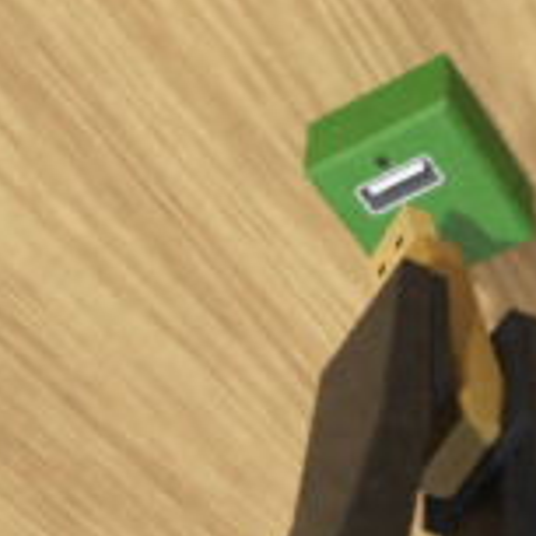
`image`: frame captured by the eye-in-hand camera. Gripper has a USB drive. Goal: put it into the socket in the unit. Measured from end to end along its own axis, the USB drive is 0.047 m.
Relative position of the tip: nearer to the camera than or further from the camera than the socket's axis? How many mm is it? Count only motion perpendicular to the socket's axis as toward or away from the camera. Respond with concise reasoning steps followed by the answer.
Tip at x=398, y=239, socket at x=399, y=185
Gap along the axis ≈ 14.4 mm
Pushed straight in, it lands at x=399, y=185
Its miss has a component of 0.2 px nearer to the camera
Scale that way ≈ 5.33 px/mm
Offset = 0.2 / 5.33 = 0.0 mm
So: 0.0 mm

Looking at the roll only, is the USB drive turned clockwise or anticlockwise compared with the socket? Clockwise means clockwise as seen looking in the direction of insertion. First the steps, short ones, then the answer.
Across its tip, its midline runs from x=384, y=234 to x=411, y=244
Matched to the socket, that would run from x=390, y=229 to x=405, y=249
So it's rolled about 30° anticlockwise
So: anticlockwise

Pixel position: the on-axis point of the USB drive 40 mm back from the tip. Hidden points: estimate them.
x=445, y=417

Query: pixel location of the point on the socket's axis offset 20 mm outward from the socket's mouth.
x=397, y=262

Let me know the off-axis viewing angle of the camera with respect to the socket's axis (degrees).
34 deg

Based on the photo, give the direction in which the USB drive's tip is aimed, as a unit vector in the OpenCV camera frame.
[-0.19, -0.63, 0.76]
